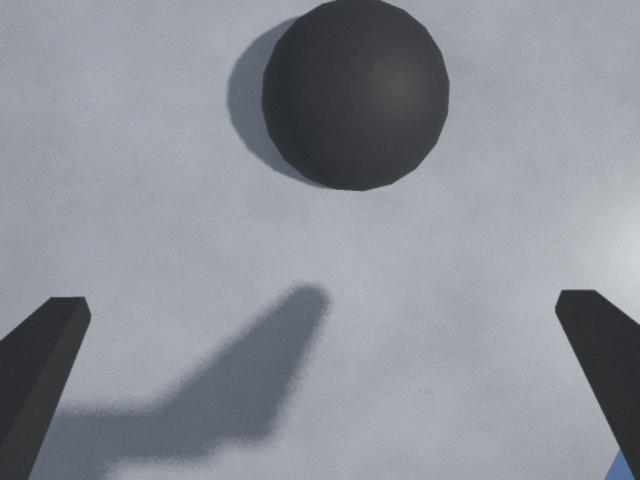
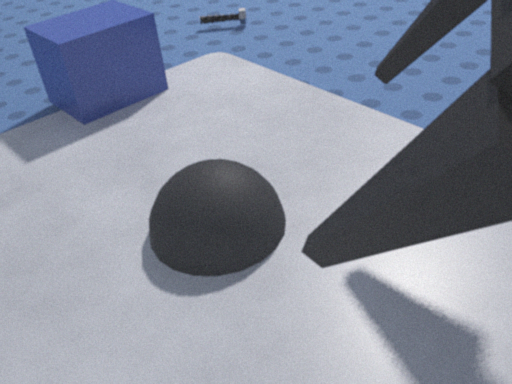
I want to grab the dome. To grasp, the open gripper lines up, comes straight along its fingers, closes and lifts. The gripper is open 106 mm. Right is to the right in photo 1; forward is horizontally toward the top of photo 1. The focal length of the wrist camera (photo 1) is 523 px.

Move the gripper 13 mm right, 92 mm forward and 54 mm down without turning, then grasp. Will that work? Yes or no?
No
